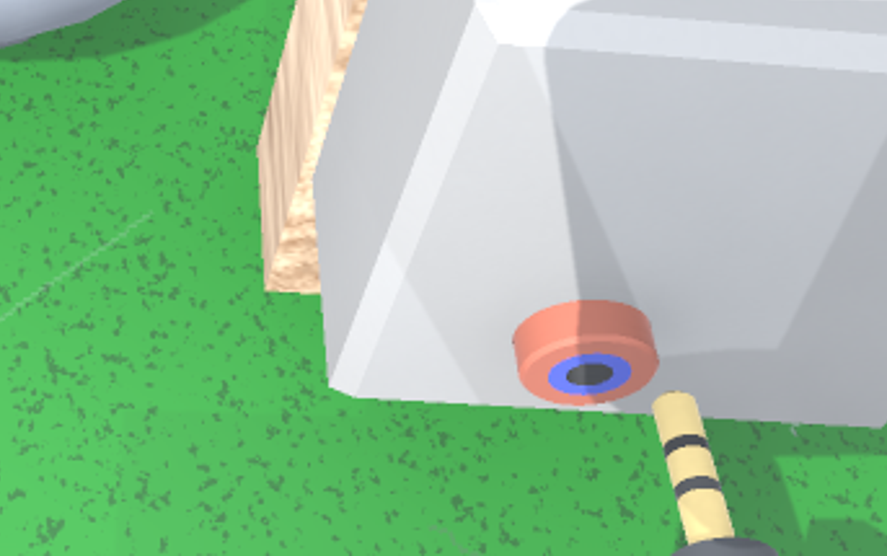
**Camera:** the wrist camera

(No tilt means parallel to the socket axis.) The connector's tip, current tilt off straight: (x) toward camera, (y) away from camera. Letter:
y
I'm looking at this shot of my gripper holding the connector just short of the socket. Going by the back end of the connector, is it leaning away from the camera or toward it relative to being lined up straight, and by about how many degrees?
Toward the camera, 5.7°
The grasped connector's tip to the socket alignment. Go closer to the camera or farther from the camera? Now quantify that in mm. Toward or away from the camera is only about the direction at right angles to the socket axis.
Closer, 3.3 mm
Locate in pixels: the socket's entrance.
(589, 374)
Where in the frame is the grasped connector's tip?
(672, 399)
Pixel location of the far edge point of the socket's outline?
(592, 385)
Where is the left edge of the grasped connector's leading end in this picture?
(657, 401)
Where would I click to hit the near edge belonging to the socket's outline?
(586, 363)
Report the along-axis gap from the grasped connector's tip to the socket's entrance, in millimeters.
1.4 mm
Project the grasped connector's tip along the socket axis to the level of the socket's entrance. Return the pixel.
(668, 382)
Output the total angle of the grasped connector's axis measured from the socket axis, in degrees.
5.9°
